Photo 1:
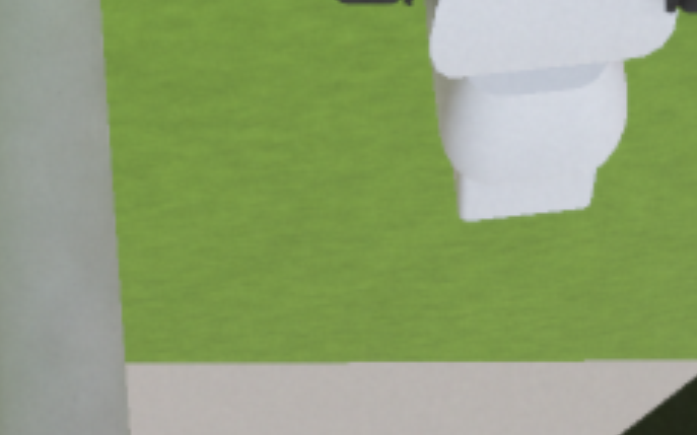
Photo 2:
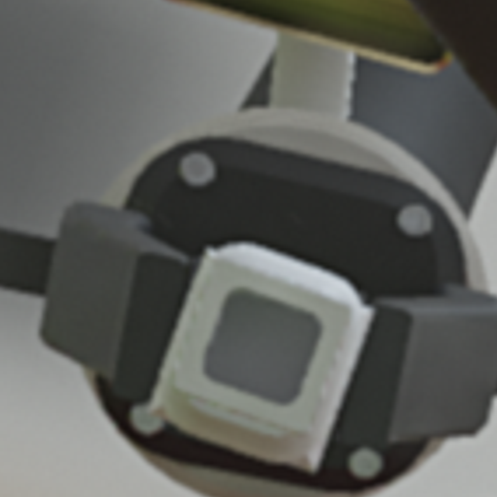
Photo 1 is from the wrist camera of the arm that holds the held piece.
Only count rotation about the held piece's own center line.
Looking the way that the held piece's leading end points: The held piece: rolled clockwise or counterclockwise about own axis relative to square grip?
counterclockwise

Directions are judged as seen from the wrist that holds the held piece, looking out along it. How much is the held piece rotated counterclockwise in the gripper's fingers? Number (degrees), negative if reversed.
8

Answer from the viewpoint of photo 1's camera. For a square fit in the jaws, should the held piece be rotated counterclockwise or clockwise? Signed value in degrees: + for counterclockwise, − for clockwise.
-8
